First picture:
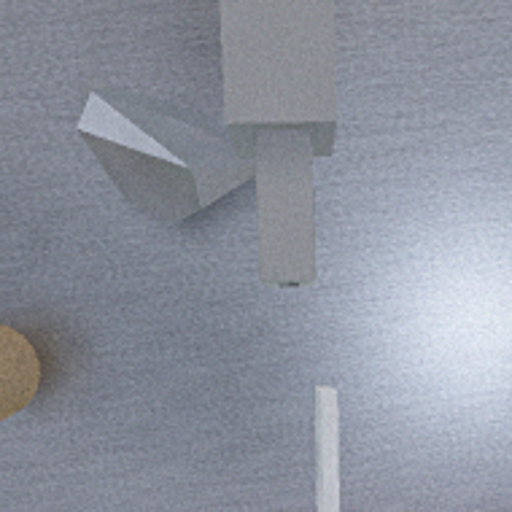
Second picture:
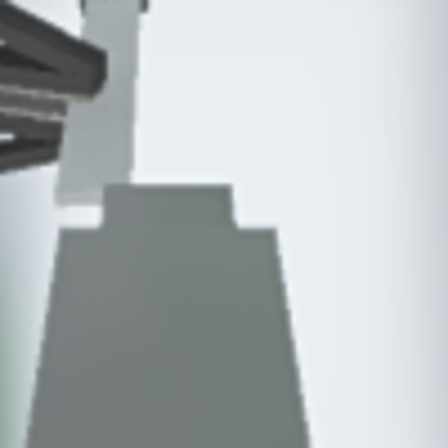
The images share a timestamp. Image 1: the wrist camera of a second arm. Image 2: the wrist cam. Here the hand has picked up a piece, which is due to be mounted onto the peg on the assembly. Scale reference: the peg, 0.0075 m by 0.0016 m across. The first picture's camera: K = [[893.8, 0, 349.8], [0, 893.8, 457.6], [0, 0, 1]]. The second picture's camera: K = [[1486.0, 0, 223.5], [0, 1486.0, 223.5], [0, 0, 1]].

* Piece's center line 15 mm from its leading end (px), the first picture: (283, 138)
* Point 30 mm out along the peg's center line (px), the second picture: (76, 353)
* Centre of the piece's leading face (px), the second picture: (168, 210)
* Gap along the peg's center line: 10.6 mm
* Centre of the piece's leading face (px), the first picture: (289, 285)
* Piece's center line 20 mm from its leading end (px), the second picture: (168, 315)
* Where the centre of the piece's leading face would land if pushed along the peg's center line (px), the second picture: (167, 165)
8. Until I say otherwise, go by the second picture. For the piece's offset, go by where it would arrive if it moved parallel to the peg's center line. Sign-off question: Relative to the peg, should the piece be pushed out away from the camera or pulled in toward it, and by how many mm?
Out away from the camera, 4.0 mm
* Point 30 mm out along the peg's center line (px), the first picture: (319, 74)
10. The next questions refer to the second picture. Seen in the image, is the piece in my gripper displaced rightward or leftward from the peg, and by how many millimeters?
Rightward, 7.1 mm
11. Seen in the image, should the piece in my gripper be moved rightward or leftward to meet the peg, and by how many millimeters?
Leftward, 7.1 mm
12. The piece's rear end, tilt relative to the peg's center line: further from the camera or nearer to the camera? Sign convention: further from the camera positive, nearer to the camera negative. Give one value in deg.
-1
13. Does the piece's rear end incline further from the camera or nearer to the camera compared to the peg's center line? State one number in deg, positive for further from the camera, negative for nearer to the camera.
-1
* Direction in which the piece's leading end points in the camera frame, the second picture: [-0.04, -0.42, 0.91]
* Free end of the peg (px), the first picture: (325, 389)
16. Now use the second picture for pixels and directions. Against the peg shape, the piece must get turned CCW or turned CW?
CCW
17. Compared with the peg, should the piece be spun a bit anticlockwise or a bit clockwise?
anticlockwise
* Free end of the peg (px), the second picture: (92, 198)
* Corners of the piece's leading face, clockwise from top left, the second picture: (103, 182), (232, 181), (231, 239), (104, 239)
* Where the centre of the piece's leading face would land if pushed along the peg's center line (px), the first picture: (291, 385)
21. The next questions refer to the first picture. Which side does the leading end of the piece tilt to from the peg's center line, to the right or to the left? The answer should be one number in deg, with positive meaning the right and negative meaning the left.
1
